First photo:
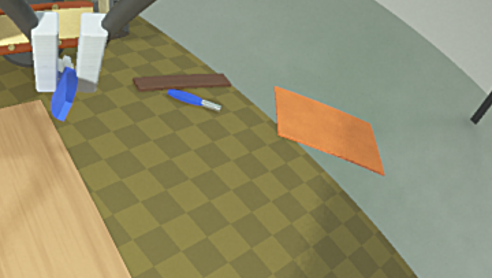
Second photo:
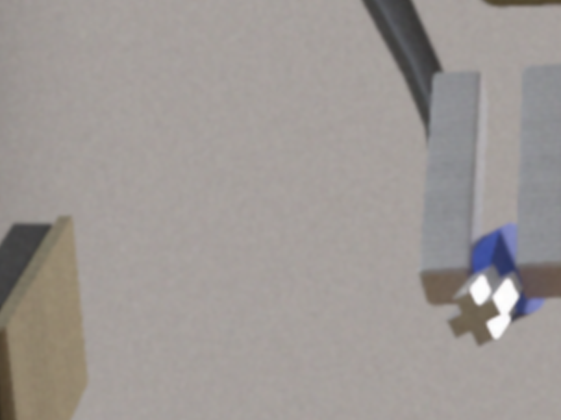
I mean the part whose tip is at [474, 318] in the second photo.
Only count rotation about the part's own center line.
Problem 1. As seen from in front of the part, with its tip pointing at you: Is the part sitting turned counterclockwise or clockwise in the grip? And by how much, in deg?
counterclockwise, 22 deg

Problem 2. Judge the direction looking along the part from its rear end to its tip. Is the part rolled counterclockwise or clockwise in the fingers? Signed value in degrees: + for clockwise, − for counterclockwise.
22

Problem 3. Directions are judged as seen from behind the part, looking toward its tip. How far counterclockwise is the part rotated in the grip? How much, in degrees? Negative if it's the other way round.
-22

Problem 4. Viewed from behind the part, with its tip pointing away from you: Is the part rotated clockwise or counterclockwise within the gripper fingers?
clockwise

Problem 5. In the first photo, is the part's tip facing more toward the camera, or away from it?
away
